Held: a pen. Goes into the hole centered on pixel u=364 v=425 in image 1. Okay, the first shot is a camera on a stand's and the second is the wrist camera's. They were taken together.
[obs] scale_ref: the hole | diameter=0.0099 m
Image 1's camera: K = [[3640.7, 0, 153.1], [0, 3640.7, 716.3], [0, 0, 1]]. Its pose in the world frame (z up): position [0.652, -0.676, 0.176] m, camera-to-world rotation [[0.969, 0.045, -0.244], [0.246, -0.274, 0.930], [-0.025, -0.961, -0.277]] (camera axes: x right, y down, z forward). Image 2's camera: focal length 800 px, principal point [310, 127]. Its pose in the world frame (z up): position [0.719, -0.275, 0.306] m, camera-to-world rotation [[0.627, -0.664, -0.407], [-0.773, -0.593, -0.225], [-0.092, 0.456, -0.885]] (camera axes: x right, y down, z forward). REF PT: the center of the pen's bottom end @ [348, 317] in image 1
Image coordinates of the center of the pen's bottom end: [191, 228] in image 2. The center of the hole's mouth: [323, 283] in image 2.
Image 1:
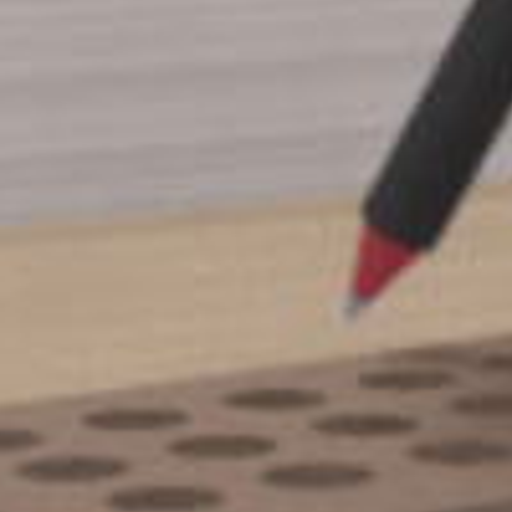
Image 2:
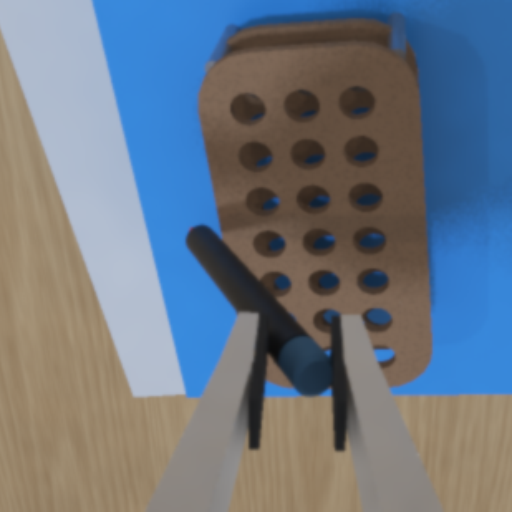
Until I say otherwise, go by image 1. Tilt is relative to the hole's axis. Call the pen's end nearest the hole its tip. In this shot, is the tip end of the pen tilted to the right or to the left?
It's tilted to the left.
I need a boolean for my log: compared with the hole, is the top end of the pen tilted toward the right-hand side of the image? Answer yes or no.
yes
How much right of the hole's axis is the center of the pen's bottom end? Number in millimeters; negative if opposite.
-1.4
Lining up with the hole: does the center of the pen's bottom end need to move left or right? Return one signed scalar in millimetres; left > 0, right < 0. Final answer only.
-1.4
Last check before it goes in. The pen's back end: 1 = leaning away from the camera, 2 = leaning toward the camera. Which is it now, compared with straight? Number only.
2
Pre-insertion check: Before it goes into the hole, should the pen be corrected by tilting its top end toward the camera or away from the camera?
Its top end should be tilted 18° away from the camera.
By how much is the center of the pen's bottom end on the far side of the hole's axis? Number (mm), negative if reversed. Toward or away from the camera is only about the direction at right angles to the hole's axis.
43.8
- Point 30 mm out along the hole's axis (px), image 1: [361, 86]
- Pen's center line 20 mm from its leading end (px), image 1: [438, 154]
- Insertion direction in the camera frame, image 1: [0.03, 0.96, 0.28]
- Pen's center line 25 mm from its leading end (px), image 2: [213, 254]
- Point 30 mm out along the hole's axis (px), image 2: [315, 352]
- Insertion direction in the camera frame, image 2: [0.09, -0.46, 0.89]
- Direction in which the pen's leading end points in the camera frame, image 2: [-0.38, -0.17, 0.91]
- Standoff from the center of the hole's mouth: 2.1 mm
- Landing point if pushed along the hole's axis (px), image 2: [192, 224]
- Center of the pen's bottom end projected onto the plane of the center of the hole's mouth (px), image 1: [349, 338]
